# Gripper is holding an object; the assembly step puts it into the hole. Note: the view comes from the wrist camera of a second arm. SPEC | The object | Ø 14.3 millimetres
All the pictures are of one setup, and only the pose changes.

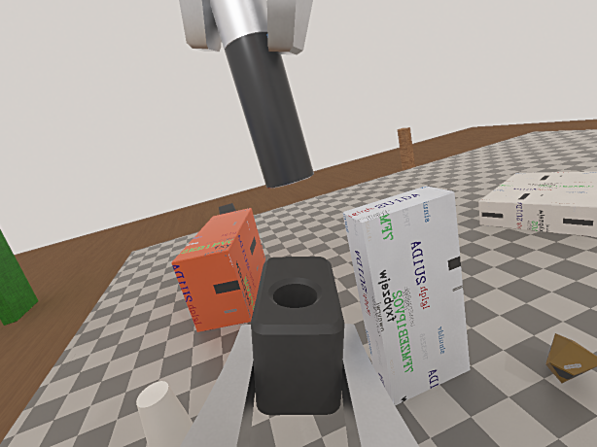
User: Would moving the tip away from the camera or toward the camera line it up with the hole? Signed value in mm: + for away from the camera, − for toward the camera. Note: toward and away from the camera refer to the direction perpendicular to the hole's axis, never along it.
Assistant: 2.2

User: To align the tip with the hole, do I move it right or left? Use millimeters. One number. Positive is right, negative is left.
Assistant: 1.0
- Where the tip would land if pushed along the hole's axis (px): (292, 295)

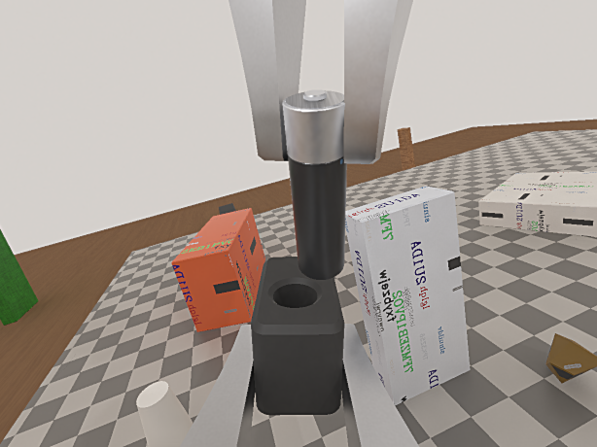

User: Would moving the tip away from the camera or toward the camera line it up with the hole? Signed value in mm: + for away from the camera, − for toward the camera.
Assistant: 3.3

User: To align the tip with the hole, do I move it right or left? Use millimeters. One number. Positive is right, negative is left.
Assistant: -8.3
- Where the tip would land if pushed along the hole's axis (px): (320, 297)

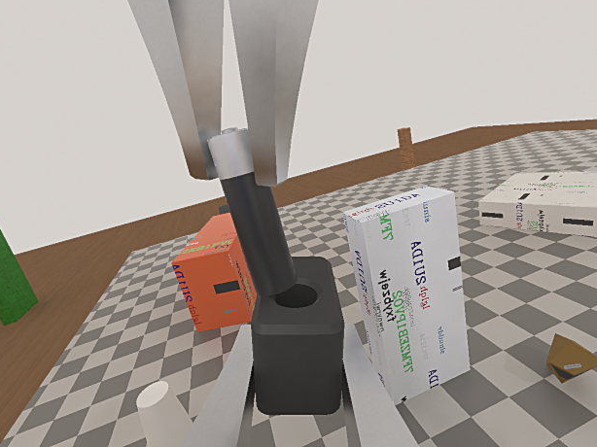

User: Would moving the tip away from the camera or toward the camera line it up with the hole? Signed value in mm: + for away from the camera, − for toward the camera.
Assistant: 0.6

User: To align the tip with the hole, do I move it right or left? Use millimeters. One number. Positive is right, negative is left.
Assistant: 6.1
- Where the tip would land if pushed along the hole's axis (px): (276, 293)

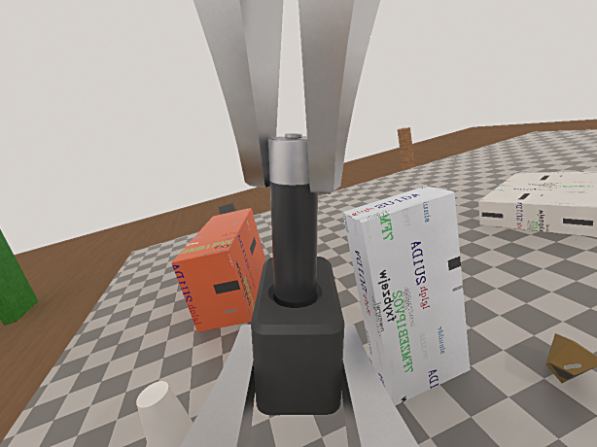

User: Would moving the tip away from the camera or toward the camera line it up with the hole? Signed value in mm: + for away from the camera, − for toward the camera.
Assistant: 0.0

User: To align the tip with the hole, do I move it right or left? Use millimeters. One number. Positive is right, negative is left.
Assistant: 0.0
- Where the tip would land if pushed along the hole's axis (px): (295, 291)

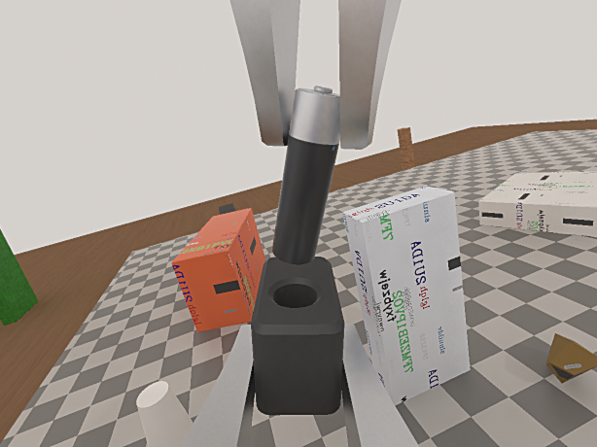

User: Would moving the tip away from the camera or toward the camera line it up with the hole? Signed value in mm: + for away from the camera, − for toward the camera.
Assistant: -2.6

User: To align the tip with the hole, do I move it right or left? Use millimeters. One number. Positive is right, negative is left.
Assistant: 0.5
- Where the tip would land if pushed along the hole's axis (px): (293, 287)

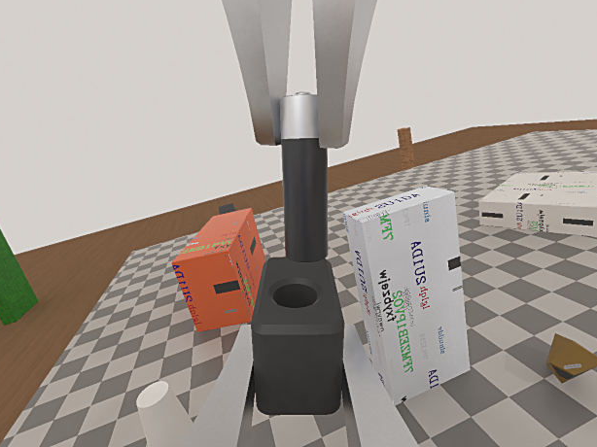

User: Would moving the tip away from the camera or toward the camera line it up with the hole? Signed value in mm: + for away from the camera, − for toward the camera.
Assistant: -3.9

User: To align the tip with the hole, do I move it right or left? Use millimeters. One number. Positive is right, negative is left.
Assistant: -3.9
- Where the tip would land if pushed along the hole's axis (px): (306, 285)

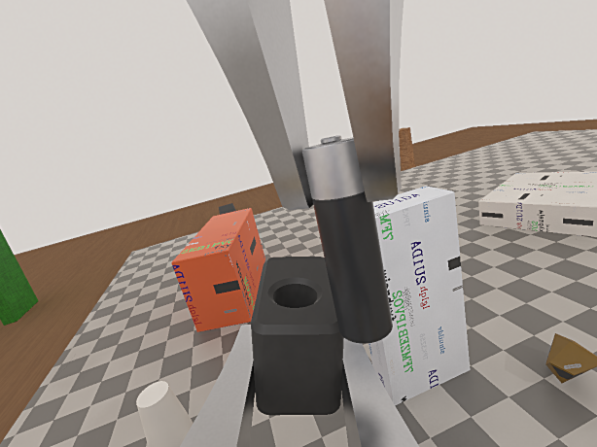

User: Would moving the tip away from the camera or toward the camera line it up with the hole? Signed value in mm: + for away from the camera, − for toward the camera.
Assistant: 17.8

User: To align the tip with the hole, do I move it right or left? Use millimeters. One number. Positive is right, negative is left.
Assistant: -21.2
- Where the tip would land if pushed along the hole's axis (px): (365, 331)
